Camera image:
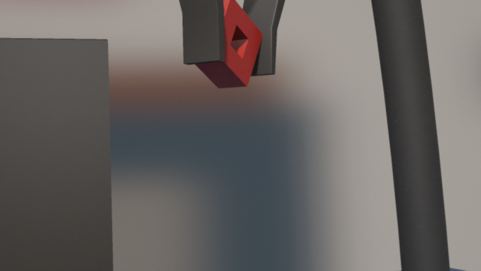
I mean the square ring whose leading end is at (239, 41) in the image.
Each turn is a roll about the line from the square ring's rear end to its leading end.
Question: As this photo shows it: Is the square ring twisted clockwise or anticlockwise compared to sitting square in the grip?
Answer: clockwise
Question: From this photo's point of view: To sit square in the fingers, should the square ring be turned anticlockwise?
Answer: yes
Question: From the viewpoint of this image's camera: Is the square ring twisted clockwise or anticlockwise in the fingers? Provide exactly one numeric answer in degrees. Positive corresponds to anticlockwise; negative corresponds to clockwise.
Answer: -25
